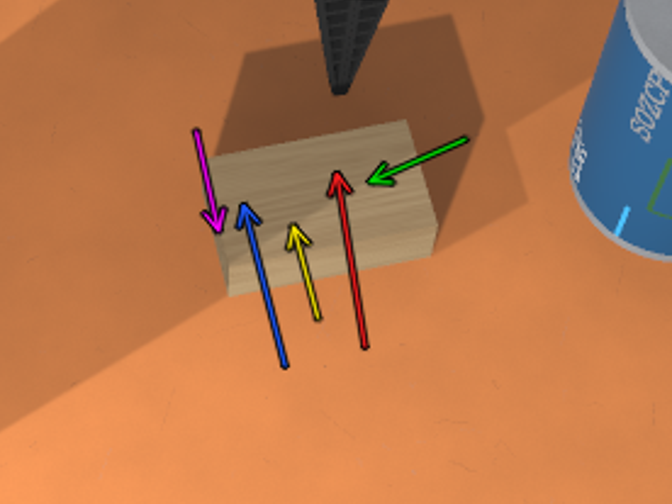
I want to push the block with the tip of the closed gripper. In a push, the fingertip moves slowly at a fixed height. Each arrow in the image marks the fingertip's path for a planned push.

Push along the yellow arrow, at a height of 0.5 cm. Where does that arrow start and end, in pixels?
From [318, 318] to [293, 227]

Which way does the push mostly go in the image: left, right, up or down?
up

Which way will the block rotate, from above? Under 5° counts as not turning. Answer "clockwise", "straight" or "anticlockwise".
clockwise
